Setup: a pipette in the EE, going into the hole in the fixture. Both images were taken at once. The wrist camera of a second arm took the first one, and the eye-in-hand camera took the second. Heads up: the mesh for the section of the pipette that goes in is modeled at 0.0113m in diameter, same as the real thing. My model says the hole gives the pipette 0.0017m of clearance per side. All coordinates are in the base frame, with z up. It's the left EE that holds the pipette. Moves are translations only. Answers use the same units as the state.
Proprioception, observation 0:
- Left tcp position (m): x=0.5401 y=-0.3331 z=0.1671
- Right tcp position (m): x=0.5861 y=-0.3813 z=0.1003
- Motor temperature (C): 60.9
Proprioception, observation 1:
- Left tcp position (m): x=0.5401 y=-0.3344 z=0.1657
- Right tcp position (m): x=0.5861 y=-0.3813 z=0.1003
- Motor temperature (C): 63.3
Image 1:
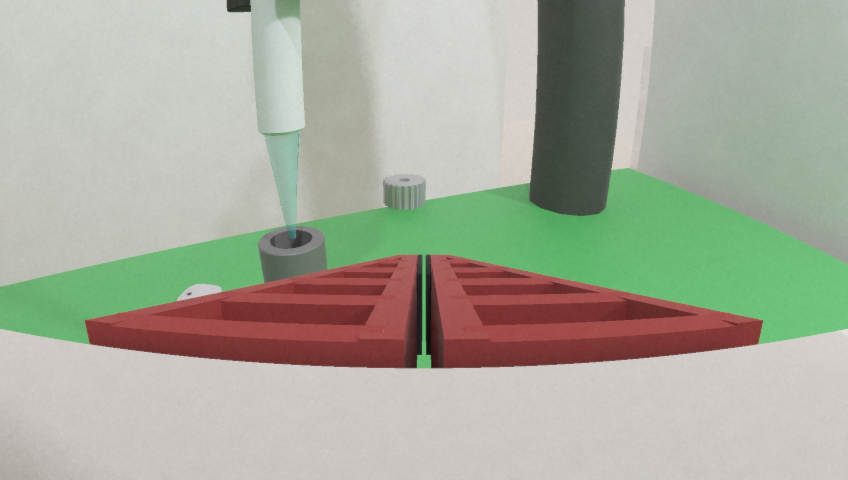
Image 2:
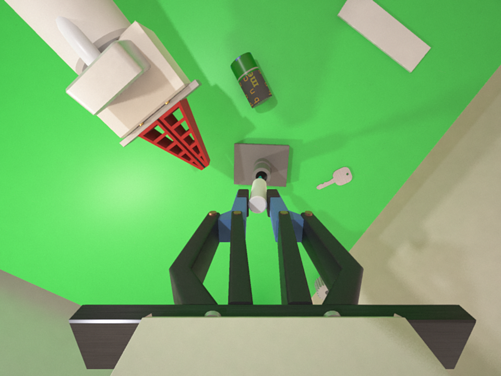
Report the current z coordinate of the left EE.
0.1657 m
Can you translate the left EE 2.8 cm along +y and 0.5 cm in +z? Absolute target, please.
x=0.5401 y=-0.3064 z=0.1707
